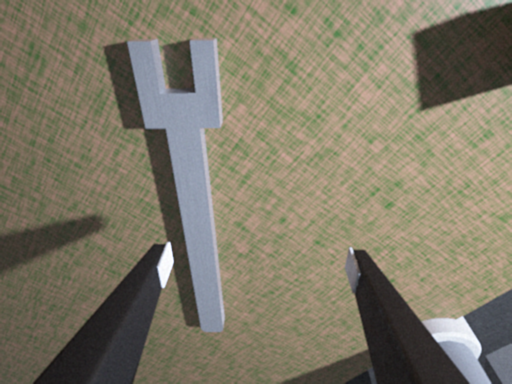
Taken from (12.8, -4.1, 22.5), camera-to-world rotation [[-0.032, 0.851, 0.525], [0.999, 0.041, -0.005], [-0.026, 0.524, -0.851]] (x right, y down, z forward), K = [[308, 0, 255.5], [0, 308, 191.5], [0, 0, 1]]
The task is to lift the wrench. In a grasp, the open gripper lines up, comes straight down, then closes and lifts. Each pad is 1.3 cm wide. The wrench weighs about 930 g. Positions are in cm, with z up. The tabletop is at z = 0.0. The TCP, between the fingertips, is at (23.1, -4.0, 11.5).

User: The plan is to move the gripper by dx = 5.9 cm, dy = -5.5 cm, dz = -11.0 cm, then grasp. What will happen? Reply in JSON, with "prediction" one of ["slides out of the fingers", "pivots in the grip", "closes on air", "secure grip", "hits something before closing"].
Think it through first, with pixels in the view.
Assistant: Open fingertips: (149, 214) and (244, 216)
Their height above the table: 0.5 cm
Way in: clear.
The fingers overlap it by 1.0 cm from their tips.
Width at the pads: 2.4 cm
Once gripped, the pads press on it head-on.
Weight: about 930 g
Center of mass: (197, 210), 0.7 cm horizontally from the middle of where it's gripped
The pads can hold that.
Answer: {"prediction": "secure grip"}

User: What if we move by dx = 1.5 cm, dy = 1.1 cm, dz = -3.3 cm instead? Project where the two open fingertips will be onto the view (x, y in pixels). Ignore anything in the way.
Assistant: (207, 232) and (348, 236)

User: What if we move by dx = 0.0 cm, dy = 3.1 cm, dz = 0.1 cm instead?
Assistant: (235, 256) and (412, 261)

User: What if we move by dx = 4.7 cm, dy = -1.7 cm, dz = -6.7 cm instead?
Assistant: (179, 236) and (291, 239)

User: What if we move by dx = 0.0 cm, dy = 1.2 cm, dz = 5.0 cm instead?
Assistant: (169, 356) and (416, 364)
